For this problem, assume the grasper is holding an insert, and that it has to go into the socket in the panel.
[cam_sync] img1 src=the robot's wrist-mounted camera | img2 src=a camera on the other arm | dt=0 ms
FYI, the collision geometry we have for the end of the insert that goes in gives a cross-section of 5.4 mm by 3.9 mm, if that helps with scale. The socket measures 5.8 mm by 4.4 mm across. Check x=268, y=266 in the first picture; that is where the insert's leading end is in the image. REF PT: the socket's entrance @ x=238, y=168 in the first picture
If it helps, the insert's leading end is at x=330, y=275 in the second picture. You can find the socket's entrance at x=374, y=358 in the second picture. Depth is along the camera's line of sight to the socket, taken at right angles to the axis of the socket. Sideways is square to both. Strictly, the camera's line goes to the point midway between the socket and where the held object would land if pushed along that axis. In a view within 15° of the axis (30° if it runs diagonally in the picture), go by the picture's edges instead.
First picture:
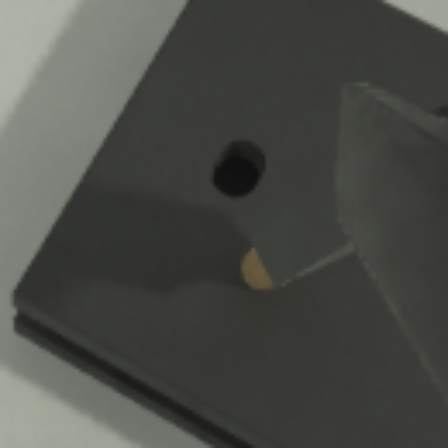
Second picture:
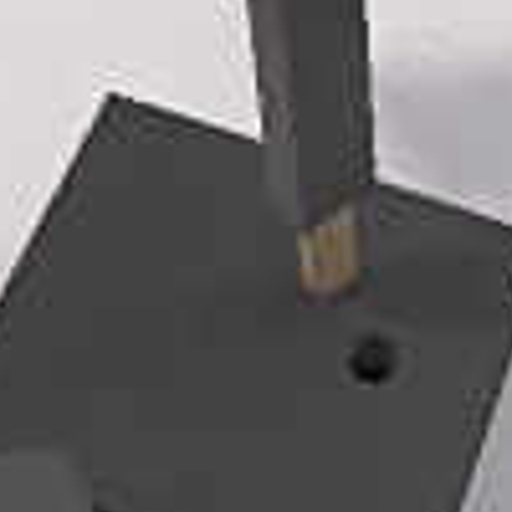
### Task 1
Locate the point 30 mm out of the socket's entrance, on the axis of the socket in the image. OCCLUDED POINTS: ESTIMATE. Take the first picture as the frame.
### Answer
x=269, y=68

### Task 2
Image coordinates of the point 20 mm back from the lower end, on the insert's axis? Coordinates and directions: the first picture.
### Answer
x=333, y=224

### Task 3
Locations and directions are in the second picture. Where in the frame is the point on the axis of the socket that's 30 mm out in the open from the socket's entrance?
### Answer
x=427, y=151

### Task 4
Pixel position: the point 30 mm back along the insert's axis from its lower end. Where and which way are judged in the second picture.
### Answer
x=311, y=57

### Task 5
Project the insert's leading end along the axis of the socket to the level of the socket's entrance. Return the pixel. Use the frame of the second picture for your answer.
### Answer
x=329, y=279

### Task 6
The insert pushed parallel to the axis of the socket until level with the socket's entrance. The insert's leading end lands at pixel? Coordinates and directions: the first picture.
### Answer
x=267, y=267

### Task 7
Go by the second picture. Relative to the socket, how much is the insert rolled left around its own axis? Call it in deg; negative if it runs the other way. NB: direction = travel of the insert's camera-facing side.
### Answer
33

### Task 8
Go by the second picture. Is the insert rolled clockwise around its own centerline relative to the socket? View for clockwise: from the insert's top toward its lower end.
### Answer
yes

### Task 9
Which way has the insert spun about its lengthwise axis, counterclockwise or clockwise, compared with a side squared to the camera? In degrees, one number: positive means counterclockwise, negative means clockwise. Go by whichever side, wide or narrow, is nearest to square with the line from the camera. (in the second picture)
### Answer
35

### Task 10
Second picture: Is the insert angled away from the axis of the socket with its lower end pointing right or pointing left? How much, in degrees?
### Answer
right, 10°

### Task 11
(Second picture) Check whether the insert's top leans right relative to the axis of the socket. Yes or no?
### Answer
no

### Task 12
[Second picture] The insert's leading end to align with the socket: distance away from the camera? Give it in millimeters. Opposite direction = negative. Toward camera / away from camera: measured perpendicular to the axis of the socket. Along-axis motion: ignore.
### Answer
-7.8

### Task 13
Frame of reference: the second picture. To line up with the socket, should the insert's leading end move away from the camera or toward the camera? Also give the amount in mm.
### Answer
toward, 7.8 mm

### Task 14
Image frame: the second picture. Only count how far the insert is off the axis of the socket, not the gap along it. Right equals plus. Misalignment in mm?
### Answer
-5.9 mm

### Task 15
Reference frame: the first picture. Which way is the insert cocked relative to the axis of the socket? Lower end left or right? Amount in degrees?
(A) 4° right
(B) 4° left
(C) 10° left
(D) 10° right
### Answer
C
